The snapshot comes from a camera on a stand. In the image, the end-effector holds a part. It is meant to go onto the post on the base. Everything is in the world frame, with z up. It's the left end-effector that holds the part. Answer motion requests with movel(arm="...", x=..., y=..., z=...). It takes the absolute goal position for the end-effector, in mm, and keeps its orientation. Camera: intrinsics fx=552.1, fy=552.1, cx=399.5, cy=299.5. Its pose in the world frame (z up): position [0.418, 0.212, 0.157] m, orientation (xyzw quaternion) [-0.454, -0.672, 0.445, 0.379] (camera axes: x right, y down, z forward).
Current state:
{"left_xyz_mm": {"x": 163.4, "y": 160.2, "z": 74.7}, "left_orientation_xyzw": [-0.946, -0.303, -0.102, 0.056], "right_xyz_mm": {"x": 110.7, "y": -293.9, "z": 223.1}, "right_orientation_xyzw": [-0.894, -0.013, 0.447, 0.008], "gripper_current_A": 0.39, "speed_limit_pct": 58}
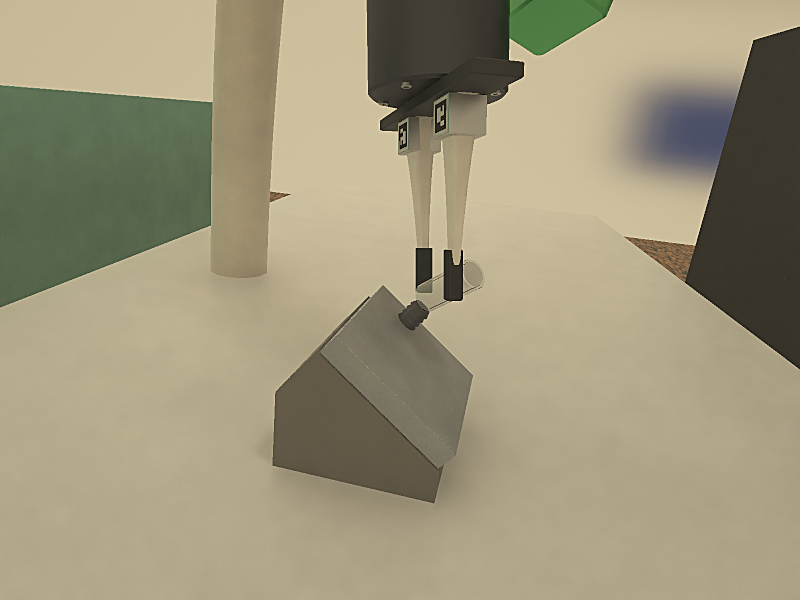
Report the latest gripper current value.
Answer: 0.39 A

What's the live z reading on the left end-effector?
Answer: 74.7 mm
